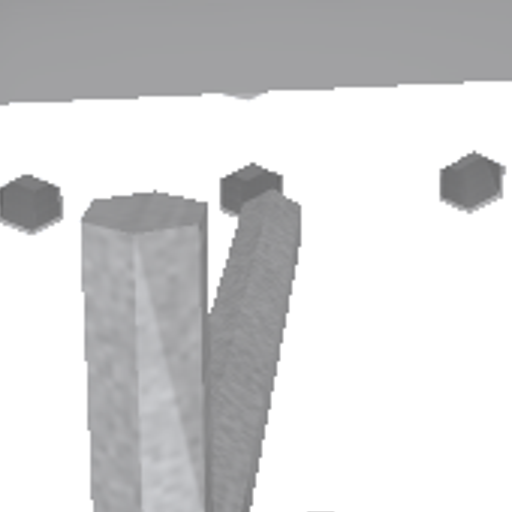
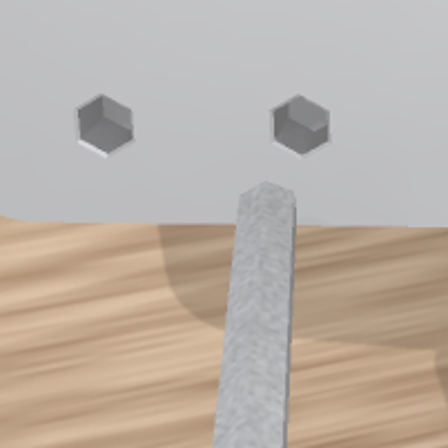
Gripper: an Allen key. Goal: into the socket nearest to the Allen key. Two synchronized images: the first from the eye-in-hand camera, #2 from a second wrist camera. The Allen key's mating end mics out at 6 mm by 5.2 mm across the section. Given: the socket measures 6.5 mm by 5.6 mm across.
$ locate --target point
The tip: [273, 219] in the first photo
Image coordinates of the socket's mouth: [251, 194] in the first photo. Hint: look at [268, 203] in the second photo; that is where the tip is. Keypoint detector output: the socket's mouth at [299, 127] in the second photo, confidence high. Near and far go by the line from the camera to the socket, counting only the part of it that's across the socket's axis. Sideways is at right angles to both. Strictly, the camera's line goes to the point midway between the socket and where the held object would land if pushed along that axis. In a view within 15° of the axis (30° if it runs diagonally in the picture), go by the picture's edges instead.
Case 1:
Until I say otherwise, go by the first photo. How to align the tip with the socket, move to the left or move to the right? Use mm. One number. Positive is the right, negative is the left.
-1.6
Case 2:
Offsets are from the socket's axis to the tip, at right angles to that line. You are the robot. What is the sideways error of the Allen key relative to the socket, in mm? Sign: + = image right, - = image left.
+1.6 mm
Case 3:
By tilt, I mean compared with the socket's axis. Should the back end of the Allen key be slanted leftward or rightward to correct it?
It should be slanted rightward.
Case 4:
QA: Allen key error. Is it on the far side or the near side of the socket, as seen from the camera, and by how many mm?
Near side, 3.8 mm
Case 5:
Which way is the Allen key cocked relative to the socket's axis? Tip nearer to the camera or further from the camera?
further
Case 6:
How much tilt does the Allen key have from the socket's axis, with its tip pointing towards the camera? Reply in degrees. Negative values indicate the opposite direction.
-17
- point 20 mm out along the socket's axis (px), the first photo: [268, 326]
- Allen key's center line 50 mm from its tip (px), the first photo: [204, 497]
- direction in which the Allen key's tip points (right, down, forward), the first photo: [0.10, -0.30, 0.95]
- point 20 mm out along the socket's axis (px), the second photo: [253, 209]
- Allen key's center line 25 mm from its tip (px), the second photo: [253, 411]
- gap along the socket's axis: 10.0 mm
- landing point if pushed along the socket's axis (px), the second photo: [290, 162]
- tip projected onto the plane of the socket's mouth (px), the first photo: [264, 158]
